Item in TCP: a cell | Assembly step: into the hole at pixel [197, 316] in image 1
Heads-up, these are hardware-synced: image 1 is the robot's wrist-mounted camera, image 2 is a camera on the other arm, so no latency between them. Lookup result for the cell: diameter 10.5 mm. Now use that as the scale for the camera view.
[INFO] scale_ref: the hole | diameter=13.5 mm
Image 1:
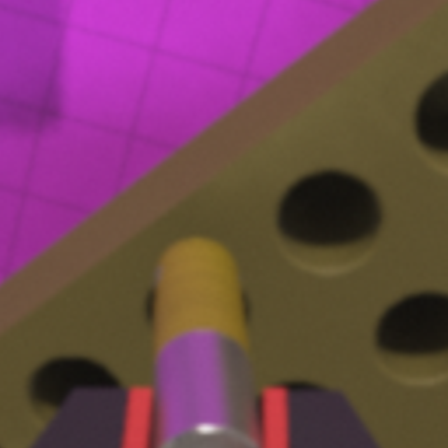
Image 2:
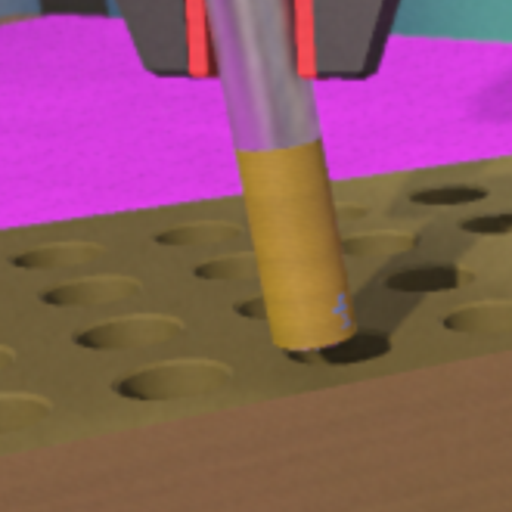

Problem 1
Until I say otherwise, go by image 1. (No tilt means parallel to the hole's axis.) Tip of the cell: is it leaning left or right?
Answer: Left.
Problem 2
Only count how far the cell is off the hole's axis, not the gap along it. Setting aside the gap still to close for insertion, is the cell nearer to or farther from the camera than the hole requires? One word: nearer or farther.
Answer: nearer
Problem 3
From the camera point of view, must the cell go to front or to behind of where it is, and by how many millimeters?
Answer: To behind, 8 mm
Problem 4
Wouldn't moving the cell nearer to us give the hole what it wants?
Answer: No
